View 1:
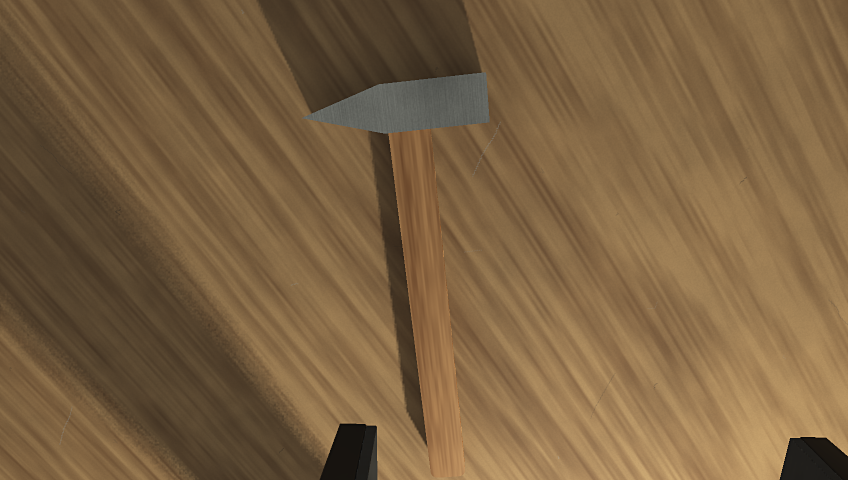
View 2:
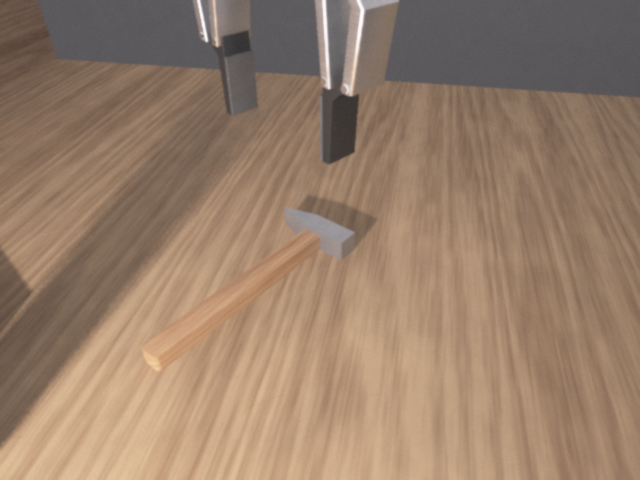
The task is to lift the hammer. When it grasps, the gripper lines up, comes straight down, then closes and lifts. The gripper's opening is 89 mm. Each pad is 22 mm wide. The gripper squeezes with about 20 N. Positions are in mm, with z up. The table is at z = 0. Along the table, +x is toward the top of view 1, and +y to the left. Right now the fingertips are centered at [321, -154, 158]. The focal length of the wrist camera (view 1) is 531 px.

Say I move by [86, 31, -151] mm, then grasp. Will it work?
No
